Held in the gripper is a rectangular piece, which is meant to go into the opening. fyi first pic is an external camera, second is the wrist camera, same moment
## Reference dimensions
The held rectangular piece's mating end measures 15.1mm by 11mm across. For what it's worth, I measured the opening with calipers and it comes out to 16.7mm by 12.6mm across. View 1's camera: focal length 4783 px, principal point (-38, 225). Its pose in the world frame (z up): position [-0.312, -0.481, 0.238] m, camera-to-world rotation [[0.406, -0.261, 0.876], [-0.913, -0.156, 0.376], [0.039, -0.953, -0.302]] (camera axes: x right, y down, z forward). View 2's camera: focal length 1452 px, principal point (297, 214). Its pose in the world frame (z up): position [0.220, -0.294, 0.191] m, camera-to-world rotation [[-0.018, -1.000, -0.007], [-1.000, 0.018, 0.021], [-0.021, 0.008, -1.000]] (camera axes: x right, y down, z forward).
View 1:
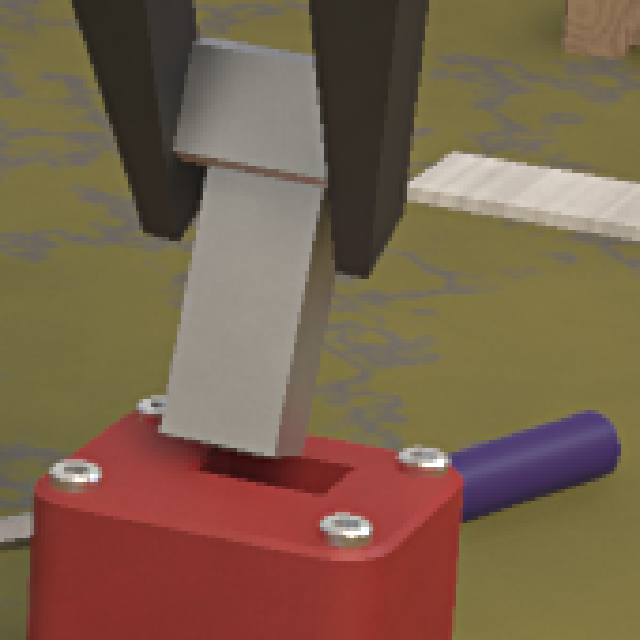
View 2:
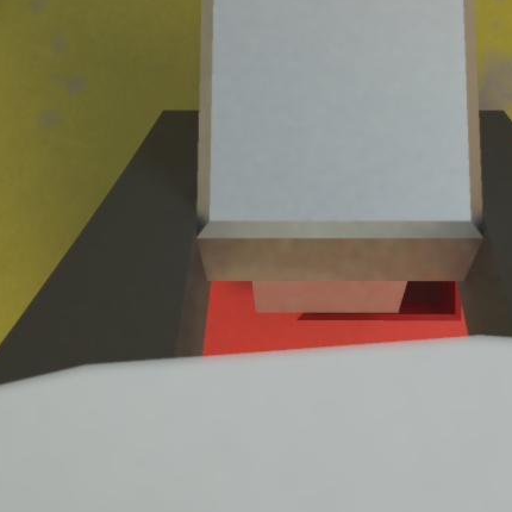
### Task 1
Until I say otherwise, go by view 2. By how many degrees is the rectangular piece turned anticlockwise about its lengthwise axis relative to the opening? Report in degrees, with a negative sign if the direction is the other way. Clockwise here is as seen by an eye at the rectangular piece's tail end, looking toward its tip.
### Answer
0
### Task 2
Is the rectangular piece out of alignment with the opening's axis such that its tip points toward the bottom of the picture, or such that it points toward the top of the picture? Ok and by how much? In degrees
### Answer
down, 17°
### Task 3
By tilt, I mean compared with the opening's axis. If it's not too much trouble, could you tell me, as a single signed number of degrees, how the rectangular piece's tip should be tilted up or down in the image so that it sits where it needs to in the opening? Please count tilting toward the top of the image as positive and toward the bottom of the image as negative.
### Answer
+17°
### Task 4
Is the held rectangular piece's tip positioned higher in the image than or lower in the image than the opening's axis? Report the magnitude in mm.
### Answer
lower, 0.5 mm
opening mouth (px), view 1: (274, 465)
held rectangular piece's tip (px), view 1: (231, 443)
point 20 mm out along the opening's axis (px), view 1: (284, 311)
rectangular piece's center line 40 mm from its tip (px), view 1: (289, 125)
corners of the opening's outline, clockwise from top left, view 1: (192, 468), (231, 438), (356, 462), (319, 493)
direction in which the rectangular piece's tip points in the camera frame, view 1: [-0.18, 0.98, 0.04]
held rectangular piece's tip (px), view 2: (326, 262)
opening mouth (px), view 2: (379, 256)
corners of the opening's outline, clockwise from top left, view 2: (302, 198), (456, 199), (455, 315), (302, 314)
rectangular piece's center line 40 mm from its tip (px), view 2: (336, 138)
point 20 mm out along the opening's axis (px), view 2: (386, 264)
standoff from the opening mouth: 1.9 mm
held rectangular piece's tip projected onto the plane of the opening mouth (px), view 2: (326, 261)
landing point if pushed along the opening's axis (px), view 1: (230, 458)
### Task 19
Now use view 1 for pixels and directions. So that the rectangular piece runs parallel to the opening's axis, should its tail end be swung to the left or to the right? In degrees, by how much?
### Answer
left, 7°
